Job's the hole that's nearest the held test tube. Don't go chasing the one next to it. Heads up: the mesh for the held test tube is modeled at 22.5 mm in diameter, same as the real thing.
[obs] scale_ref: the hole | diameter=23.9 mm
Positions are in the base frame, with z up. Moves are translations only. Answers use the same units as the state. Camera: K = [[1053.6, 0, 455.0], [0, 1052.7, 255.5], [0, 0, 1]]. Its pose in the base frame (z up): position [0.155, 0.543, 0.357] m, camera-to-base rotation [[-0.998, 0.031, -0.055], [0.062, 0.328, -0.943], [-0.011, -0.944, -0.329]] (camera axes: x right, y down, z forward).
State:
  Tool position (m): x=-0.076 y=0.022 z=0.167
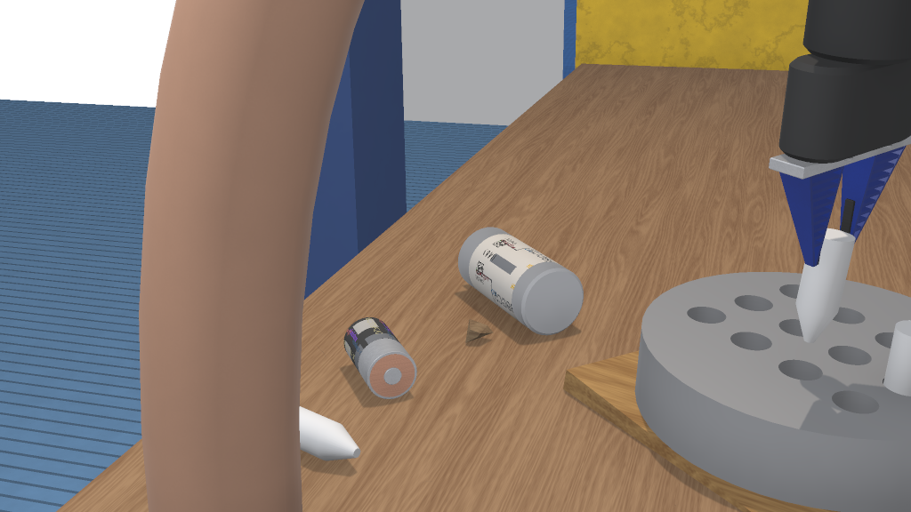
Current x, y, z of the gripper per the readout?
x=-0.076 y=0.022 z=0.167
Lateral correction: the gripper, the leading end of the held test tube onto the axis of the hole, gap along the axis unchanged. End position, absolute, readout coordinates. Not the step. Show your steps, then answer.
Now at x=-0.076 y=0.022 z=0.167
Move by x=0.002 y=-0.001 z=0.000
x: -0.076 + 0.002 = -0.074
y: 0.022 - 0.001 = 0.021
z: 0.167 + 0.000 = 0.167
So: x=-0.074 y=0.021 z=0.167
